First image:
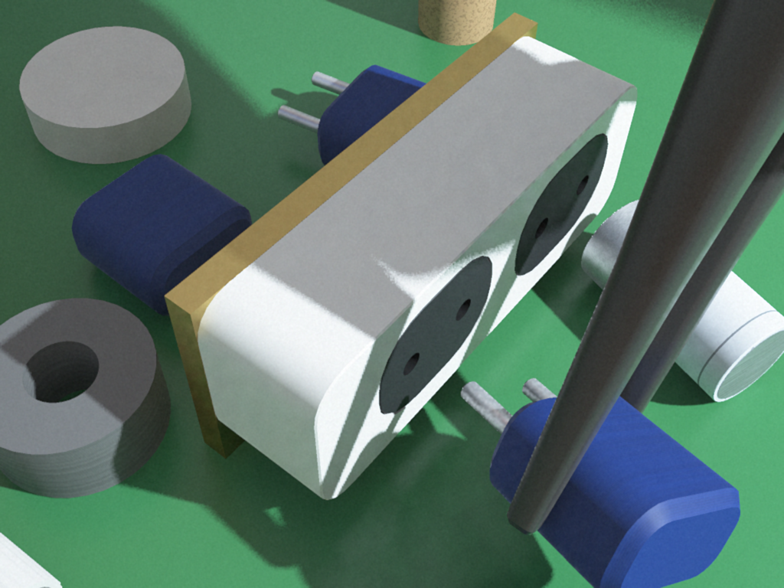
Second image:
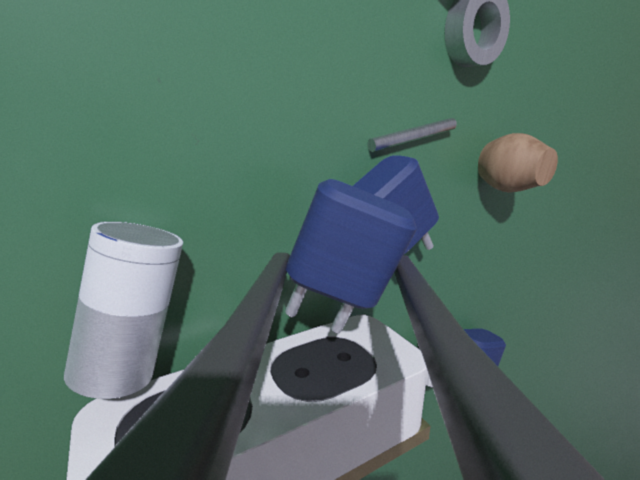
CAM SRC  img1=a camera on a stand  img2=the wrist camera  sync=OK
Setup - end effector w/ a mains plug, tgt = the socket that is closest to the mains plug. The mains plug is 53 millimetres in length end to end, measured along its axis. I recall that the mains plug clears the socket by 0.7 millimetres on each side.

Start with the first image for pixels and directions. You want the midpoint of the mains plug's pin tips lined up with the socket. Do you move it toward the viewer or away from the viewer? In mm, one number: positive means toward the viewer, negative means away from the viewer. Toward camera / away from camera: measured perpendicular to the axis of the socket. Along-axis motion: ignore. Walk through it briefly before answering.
The first image: tip at [498, 386], socket at [438, 336]
The second image: tip at [313, 322], socket at [323, 364]
Let g be the gap along the axis, d the offset away from the first image's camera, and s the offset downward in the first image
s ≈ 2.2 mm
In the first image it looks 17.1 mm out along the axis: 0.95 g + 0.32 d = 17.1
In the second image it looks -4.3 mm across the axis (right is positive): -0.89 d + 0.46 s = -4.3
Solving: g = 16.0 mm, d = 6.0 mm
So: 6.0

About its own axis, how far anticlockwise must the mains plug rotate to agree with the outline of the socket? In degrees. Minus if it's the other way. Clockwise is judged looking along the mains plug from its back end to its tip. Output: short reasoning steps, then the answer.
Across its tip, its midline runs from [495, 394] to [502, 378]
Matched to the socket, that would run from [499, 393] to [498, 380]
So it's rolled about 33° clockwise
So: 33

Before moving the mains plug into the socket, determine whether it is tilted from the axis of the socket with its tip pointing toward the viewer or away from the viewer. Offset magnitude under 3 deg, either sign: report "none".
Away

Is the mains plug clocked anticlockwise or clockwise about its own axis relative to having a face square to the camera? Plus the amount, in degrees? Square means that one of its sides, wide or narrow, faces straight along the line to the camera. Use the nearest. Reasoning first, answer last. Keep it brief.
Across its tip, its midline runs from [495, 394] to [502, 378]
Square to the camera, that would run from [492, 394] to [505, 379]
So it's rolled about 30° anticlockwise
So: Anticlockwise, 30 deg

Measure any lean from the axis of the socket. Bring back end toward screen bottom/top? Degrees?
Toward screen top, 8°

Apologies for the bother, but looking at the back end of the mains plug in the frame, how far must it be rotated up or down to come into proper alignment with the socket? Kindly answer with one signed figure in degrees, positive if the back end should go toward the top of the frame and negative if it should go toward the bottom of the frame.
+8°
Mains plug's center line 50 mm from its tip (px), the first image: [669, 539]
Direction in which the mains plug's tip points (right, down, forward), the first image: [-0.55, -0.49, 0.67]
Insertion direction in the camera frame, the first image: [-0.79, -0.49, 0.38]
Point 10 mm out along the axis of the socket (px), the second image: [323, 342]
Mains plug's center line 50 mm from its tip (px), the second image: [366, 206]
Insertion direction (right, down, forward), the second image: [0.00, 0.94, 0.33]
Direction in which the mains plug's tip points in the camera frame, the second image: [-0.36, 0.86, 0.35]
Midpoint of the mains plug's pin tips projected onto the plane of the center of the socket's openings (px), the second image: [313, 356]
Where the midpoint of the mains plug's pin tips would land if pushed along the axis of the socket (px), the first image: [440, 349]

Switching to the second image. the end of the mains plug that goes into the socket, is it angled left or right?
left

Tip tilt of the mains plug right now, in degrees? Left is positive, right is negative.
+21°

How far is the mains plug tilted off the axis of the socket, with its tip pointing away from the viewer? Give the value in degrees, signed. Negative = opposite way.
3

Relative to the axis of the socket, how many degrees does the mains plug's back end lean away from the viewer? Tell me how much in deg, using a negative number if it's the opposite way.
-3
